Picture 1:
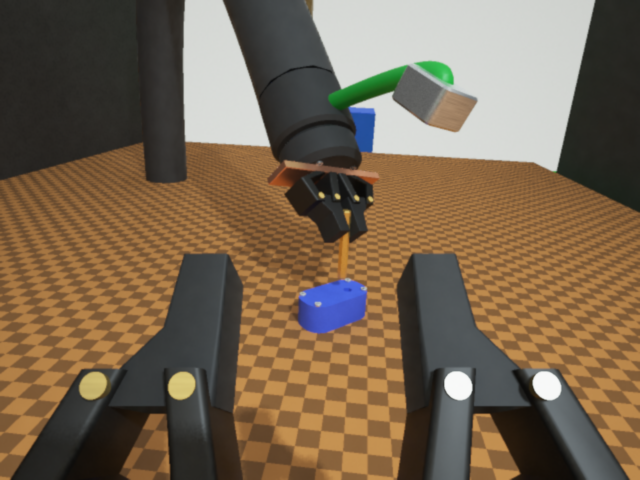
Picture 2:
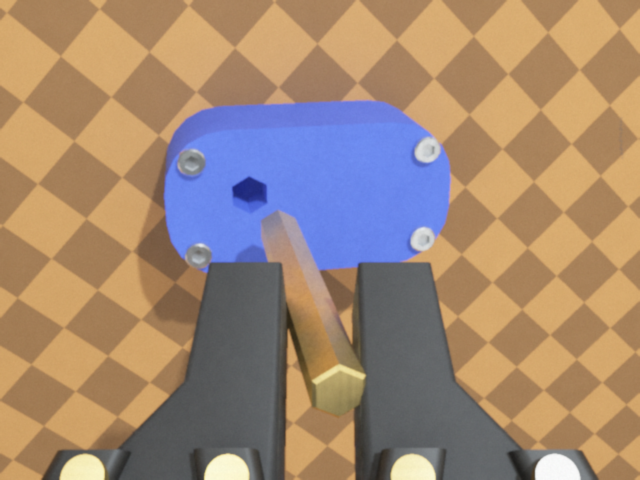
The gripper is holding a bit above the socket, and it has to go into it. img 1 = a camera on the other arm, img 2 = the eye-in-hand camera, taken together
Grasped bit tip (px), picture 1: (341, 277)
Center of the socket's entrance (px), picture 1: (347, 289)
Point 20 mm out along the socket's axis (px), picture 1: (349, 266)
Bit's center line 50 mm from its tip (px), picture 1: (345, 215)
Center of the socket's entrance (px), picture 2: (249, 195)
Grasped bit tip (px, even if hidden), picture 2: (277, 227)
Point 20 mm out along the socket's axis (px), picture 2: (260, 233)
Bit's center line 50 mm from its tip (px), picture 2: (333, 376)
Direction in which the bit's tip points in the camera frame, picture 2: [-0.18, -0.37, 0.91]
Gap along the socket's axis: 10.4 mm
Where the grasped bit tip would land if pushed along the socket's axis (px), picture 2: (271, 208)
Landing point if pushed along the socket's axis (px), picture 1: (340, 289)
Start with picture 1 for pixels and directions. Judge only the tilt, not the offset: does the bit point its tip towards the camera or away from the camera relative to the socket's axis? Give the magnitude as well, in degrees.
0 degrees
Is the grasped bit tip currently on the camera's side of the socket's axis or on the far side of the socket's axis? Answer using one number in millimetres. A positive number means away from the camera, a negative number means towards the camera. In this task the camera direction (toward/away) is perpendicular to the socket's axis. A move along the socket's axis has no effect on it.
-0.6
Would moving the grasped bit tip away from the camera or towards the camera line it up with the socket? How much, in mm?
Away, 0.6 mm
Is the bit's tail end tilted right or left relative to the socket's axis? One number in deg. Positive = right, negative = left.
0
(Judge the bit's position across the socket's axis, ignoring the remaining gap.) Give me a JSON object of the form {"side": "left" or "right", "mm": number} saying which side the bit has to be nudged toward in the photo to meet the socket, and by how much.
{"side": "right", "mm": 4.9}
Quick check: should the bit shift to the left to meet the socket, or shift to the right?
It should shift to the right.
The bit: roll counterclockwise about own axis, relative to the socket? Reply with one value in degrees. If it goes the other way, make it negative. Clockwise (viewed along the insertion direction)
0
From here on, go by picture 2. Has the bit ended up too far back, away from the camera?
Yes
